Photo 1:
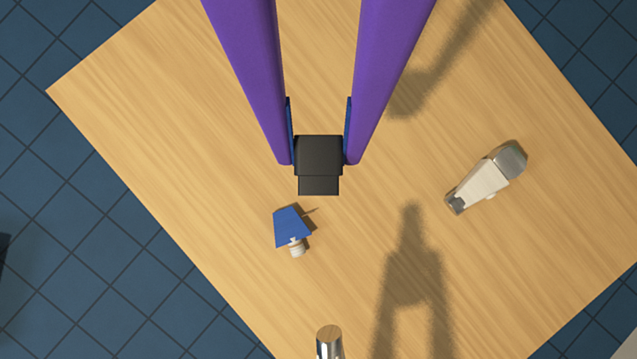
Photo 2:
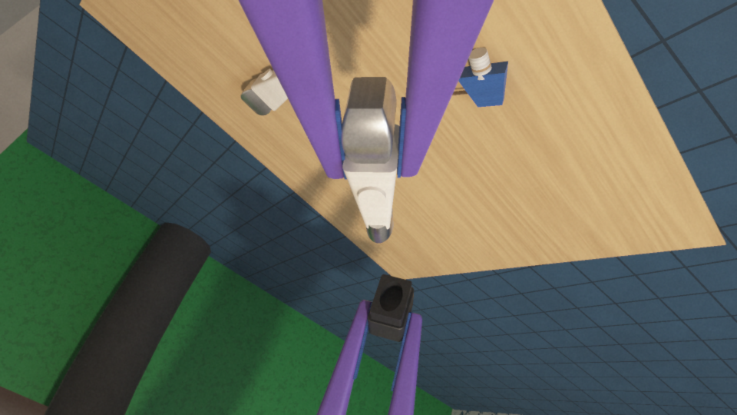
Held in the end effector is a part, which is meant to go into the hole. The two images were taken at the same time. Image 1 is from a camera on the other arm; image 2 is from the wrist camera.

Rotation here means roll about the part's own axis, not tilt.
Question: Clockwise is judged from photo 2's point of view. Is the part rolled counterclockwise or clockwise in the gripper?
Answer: Clockwise

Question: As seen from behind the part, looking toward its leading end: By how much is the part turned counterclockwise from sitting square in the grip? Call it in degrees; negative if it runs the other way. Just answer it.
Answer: -7

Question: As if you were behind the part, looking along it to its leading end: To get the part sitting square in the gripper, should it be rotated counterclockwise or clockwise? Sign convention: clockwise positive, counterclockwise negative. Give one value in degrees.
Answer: -7
